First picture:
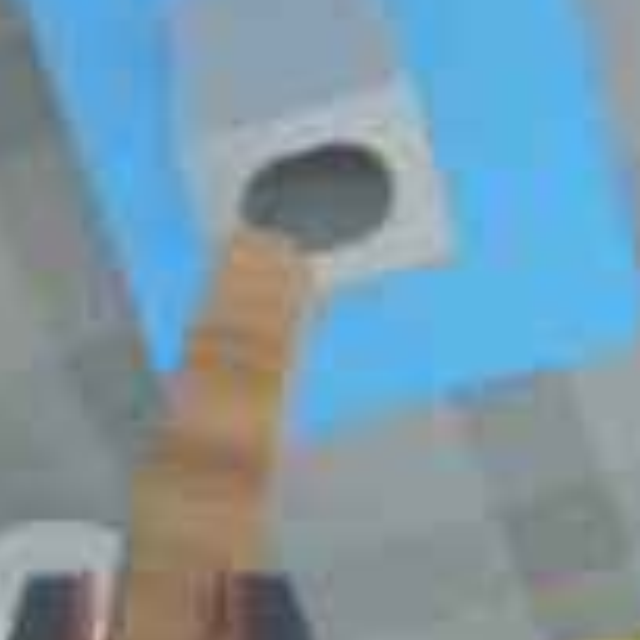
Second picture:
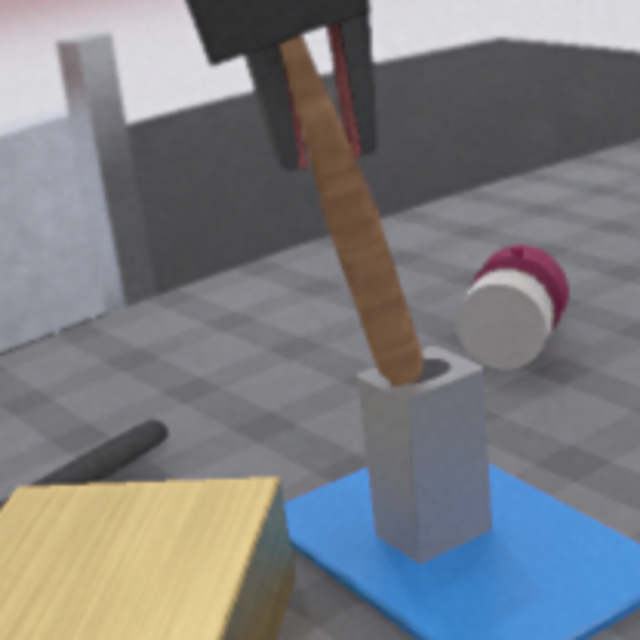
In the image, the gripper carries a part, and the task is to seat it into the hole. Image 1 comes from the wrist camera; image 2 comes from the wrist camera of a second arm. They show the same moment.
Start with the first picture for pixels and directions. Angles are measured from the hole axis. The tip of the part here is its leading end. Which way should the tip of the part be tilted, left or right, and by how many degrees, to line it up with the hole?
Left, 13 degrees
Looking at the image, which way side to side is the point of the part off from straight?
Right
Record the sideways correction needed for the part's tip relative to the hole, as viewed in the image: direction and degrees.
Left, 13°
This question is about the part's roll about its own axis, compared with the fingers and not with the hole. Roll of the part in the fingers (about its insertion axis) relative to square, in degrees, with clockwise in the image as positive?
9°
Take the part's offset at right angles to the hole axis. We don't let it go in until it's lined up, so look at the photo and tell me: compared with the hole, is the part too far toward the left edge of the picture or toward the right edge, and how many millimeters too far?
Toward the left edge, 5.3 mm
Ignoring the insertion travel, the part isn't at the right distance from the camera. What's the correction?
Bring it closer to the camera.
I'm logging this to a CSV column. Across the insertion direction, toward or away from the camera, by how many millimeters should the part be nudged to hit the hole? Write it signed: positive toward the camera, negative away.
3.4
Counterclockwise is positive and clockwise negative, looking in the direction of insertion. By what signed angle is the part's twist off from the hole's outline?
-27°
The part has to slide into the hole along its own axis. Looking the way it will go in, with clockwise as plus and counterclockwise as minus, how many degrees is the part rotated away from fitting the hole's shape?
+27°
